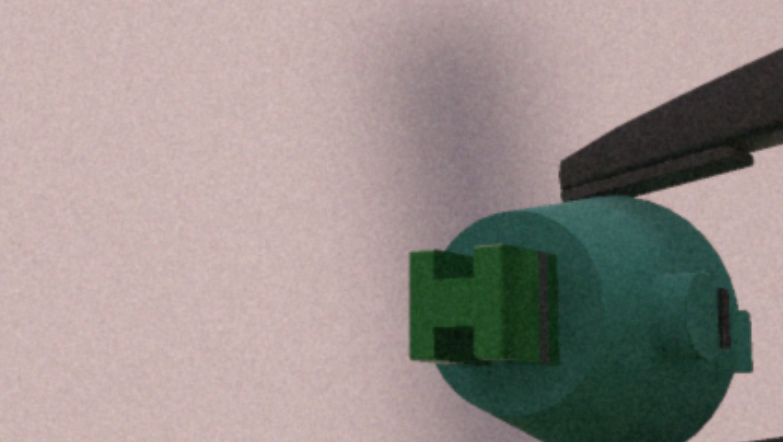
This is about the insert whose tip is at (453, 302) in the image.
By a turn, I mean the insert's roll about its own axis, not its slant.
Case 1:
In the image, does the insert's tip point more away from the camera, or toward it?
Toward
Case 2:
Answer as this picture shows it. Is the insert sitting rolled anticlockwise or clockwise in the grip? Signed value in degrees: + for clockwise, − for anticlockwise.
9.4
